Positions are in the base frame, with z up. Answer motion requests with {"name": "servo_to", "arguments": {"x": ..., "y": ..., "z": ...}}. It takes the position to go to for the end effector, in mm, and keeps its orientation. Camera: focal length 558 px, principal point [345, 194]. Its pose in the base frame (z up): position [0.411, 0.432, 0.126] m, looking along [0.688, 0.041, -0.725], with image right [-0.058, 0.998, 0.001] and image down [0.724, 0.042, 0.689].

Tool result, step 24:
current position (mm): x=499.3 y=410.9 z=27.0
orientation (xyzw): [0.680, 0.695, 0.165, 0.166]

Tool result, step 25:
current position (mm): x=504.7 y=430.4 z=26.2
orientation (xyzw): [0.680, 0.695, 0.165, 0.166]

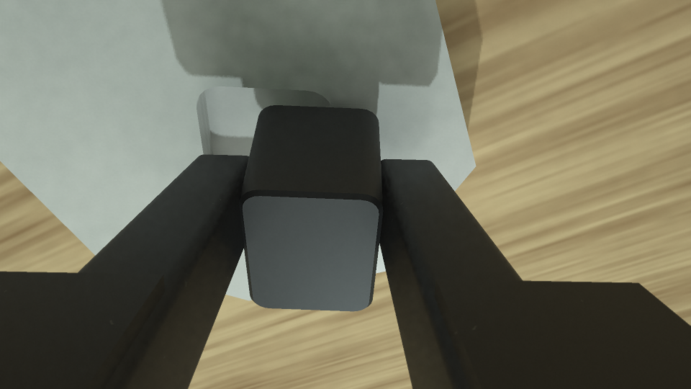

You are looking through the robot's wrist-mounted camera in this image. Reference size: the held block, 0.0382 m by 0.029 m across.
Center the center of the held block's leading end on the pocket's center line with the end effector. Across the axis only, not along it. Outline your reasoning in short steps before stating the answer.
Now at x=504.7 y=430.4 z=26.2
Move by x=-0.3 y=-13.4 z=0.0
x: 504.7 - 0.3 = 504.4
y: 430.4 - 13.4 = 417.0
z: 26.2 + 0.0 = 26.2
So: {"name": "servo_to", "arguments": {"x": 504.4, "y": 417.0, "z": 26.2}}
